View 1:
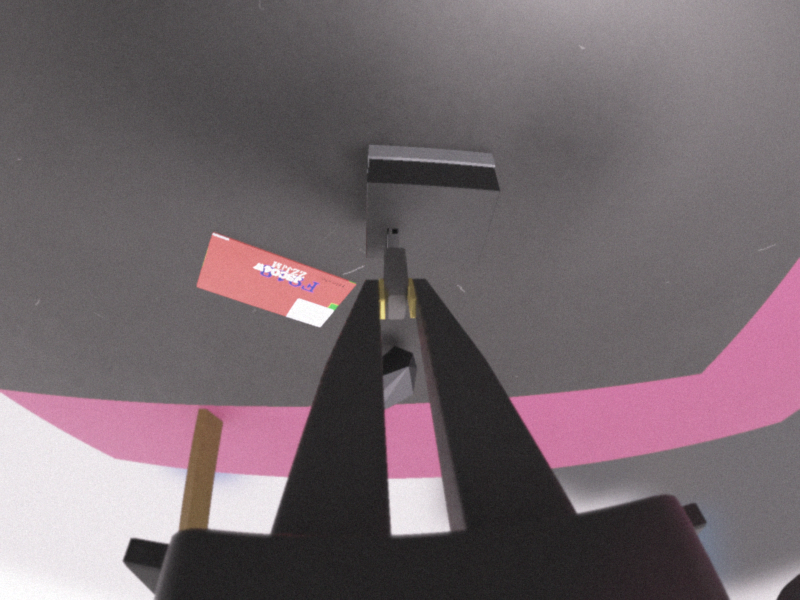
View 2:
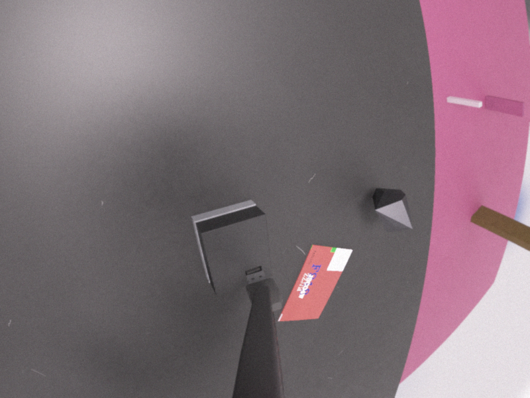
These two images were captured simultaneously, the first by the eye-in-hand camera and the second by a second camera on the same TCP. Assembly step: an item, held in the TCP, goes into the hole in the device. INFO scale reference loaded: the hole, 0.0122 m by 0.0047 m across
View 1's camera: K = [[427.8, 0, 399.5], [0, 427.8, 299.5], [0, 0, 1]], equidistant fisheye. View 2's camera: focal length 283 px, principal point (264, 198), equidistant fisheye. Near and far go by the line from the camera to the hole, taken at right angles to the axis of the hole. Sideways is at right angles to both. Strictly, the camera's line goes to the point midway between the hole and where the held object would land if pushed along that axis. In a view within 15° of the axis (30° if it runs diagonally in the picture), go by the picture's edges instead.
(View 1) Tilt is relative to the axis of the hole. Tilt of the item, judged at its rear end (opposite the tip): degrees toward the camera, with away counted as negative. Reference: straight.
8.1°
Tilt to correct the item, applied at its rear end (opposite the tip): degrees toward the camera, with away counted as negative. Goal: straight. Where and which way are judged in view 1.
-8.1°
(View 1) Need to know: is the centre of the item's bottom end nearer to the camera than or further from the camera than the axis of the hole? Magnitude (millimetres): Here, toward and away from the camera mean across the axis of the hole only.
1.4 mm nearer
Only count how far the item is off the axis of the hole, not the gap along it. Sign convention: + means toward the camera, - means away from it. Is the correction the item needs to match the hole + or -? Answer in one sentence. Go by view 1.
The correction is -.
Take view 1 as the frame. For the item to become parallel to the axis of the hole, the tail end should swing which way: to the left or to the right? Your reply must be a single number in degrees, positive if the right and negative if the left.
-3.1
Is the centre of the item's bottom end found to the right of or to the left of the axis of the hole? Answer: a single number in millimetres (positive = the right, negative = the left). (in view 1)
0.2
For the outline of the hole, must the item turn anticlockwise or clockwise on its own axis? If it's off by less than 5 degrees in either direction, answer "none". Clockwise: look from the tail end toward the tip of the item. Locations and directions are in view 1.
none
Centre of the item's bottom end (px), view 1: (392, 245)
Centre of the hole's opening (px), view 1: (392, 238)
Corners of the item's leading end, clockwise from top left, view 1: (387, 233), (398, 233), (397, 256), (386, 256)
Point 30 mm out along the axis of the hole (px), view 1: (391, 296)
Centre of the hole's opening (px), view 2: (253, 270)
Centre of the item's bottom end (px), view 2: (254, 275)
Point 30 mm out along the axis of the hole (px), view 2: (273, 296)
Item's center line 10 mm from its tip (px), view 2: (259, 284)
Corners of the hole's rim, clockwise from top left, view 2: (245, 271), (261, 265), (262, 270), (246, 276)
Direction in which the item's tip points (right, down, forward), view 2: [-0.29, -0.33, 0.90]
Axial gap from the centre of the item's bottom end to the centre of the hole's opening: 5.2 mm
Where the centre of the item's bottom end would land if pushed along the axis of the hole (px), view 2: (251, 271)
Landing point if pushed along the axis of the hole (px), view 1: (392, 236)
